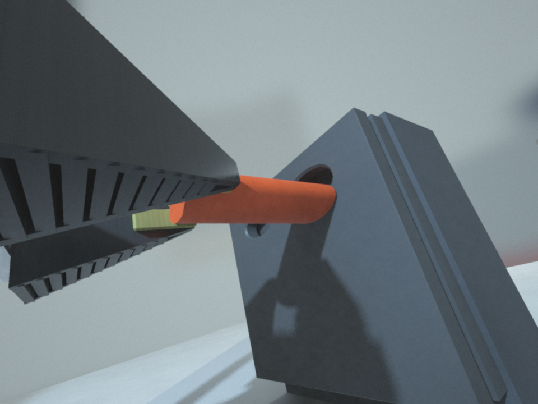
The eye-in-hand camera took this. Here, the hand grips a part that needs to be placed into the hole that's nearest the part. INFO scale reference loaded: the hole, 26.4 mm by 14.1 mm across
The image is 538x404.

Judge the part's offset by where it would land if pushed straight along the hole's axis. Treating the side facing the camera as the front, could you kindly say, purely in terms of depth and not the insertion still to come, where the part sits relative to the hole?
In front of it
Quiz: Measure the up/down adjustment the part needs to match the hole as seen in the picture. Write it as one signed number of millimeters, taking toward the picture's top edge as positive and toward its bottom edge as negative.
+6.8 mm
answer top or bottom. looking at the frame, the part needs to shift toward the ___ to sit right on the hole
top
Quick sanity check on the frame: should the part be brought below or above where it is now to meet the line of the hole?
Above
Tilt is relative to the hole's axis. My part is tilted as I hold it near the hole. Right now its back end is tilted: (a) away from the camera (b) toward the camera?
a
